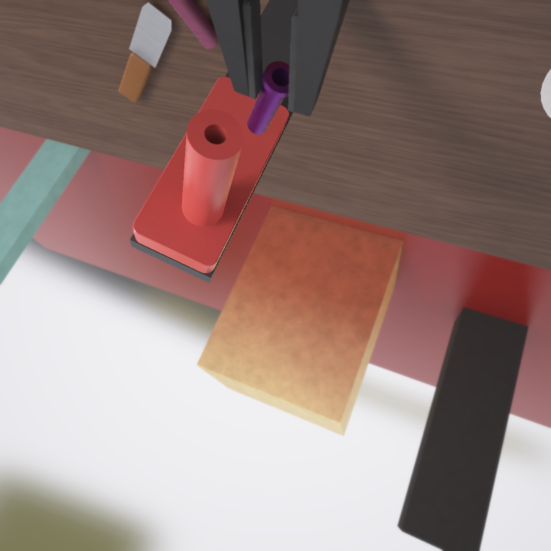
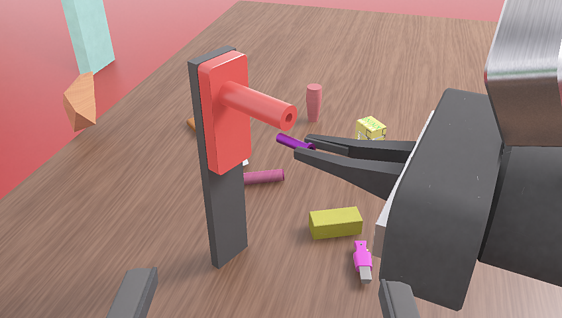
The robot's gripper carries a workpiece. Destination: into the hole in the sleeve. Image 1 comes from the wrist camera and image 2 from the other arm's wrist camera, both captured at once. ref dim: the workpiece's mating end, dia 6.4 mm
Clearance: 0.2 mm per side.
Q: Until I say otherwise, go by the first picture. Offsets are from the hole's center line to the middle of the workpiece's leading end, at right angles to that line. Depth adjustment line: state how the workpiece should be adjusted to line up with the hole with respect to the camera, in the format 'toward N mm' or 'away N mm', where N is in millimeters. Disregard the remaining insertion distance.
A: toward 7.0 mm

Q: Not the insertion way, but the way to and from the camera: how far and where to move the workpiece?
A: 7.0 mm closer to the camera

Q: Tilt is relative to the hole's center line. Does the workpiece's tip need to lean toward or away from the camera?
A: It needs to lean toward the camera.

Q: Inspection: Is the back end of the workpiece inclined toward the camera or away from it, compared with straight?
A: The back end is inclined 7° toward the camera.

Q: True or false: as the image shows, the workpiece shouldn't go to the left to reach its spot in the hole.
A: False

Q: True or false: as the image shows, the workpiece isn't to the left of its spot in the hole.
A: True
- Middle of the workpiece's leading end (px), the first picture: (257,124)
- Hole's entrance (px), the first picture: (215,134)
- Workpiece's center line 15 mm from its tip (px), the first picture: (269,99)
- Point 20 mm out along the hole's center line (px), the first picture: (223,90)
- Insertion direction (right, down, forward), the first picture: [-0.22, 0.26, 0.94]
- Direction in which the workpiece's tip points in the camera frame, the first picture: [-0.26, 0.13, 0.96]
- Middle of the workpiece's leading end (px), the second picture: (279,137)
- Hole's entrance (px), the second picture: (288,118)
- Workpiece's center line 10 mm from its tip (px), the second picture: (291,142)
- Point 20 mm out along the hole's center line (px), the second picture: (314,129)
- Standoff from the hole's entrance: 0.6 mm
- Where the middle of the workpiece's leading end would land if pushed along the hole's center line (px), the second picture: (278,137)
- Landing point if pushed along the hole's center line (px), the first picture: (257,125)

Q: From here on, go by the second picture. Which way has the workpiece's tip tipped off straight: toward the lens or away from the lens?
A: Away from the lens, by 8°.

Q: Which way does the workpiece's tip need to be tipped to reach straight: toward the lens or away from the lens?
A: Toward the lens, by 8°.
